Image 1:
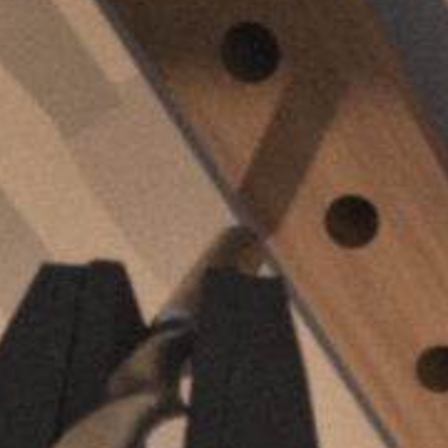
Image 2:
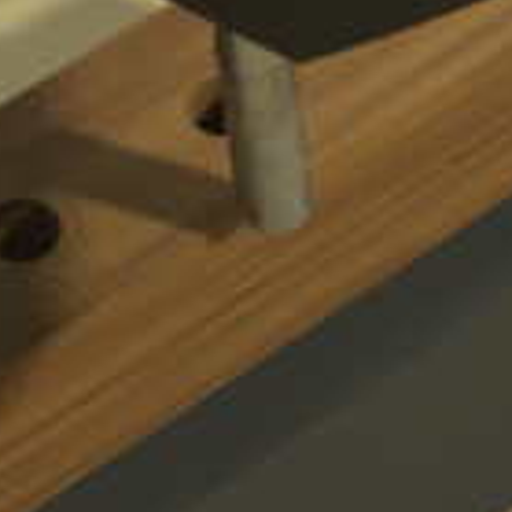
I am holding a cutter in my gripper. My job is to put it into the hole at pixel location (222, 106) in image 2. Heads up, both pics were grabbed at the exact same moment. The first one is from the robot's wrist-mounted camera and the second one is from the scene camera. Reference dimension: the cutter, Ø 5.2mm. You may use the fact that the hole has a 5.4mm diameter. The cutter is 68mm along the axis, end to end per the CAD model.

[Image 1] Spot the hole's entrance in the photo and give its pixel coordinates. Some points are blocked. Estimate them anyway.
(351, 221)
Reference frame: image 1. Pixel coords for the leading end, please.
(238, 251)
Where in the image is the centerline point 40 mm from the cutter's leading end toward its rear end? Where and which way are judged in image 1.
(152, 390)
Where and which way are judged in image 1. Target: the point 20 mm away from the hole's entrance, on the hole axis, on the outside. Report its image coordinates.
(343, 292)
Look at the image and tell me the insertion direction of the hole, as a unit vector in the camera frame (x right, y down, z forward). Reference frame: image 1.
[0.00, -0.46, 0.89]
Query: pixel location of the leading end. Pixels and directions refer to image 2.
(275, 206)
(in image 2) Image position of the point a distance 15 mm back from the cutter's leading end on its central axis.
(257, 79)
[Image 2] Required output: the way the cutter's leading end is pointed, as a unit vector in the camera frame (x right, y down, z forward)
[0.10, 0.64, 0.77]
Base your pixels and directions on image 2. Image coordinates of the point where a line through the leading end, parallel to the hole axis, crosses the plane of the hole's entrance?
(274, 225)
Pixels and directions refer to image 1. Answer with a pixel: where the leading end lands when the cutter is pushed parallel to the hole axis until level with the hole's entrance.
(241, 244)
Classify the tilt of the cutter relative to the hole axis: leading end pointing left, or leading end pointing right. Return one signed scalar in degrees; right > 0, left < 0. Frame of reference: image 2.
5
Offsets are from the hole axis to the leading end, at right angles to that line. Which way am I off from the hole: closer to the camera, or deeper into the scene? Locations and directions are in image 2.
Closer to the camera.
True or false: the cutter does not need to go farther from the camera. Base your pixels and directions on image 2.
False
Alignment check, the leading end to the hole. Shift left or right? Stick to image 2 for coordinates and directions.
Left
